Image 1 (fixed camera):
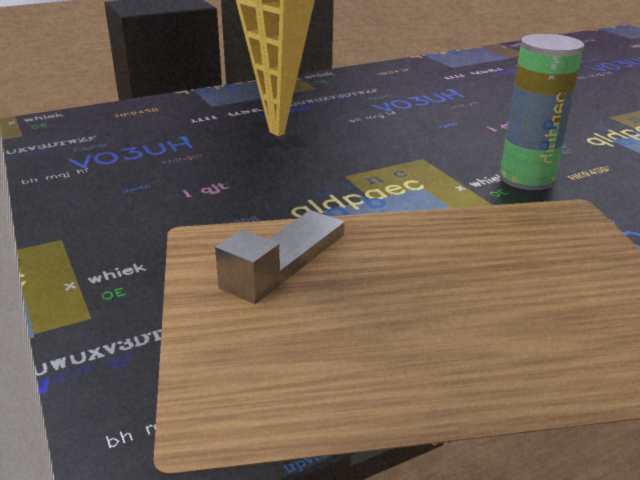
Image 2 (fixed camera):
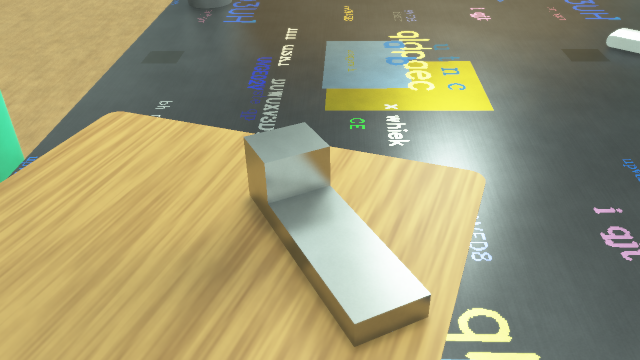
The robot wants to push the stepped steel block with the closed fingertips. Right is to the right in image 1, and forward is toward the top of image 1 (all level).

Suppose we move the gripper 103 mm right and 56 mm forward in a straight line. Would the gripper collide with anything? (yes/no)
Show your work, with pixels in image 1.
Path of the gripper's tip: (276, 133) to (427, 103)
Height above the table: 129 mm to 129 mm
Nothing is in the way.
Answer: no
